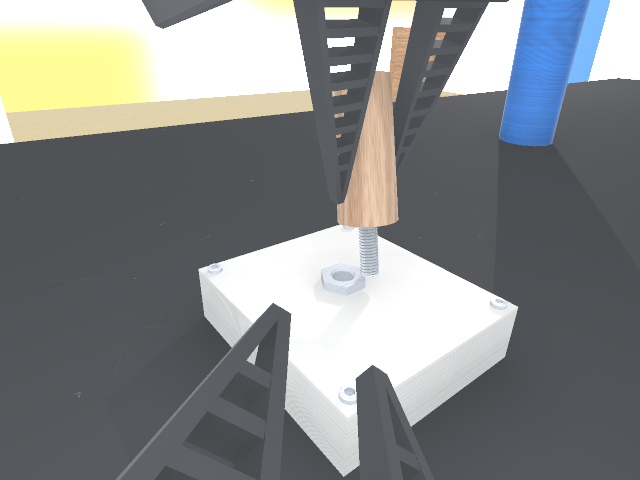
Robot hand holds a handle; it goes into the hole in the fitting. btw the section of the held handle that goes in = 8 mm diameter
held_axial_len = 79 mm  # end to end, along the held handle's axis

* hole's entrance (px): [342, 274]
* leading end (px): [369, 273]
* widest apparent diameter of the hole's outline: 21 px
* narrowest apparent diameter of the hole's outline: 11 px
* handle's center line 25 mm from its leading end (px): [367, 215]
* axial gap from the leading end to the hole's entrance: 1 mm
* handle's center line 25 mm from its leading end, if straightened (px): [374, 219]
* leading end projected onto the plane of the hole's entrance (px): [369, 276]
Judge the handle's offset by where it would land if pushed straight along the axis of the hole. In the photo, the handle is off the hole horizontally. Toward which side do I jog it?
The left side
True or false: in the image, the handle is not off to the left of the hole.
True
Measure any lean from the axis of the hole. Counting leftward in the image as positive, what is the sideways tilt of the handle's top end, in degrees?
6°
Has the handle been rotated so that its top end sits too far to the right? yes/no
no
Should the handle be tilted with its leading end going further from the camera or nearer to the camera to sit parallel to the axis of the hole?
further
